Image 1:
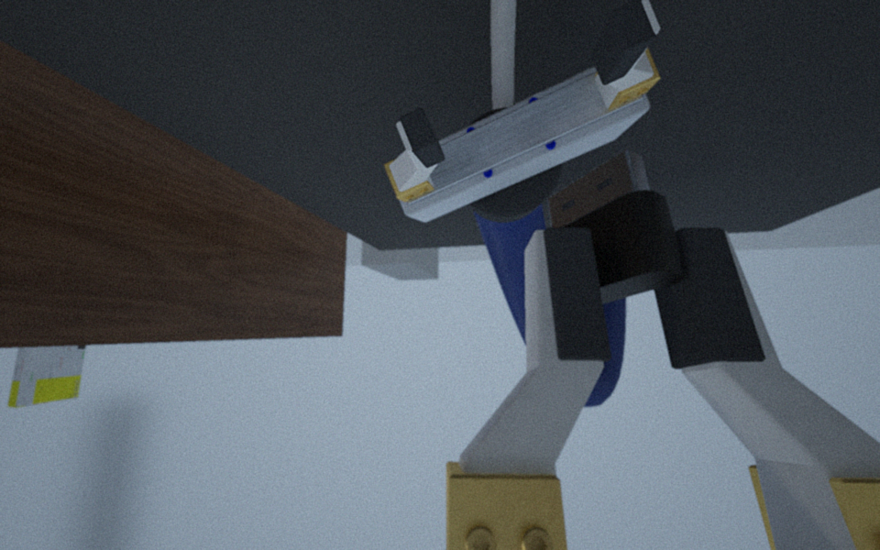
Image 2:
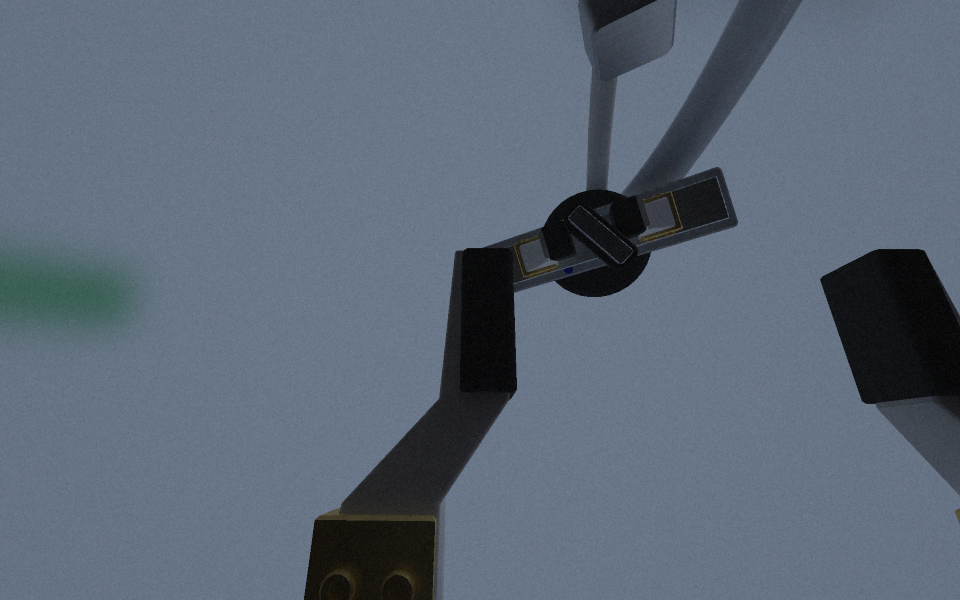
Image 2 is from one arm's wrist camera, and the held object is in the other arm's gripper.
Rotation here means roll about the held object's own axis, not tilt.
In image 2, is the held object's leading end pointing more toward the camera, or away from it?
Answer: toward

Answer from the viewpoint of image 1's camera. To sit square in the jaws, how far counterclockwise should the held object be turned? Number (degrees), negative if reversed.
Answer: 31
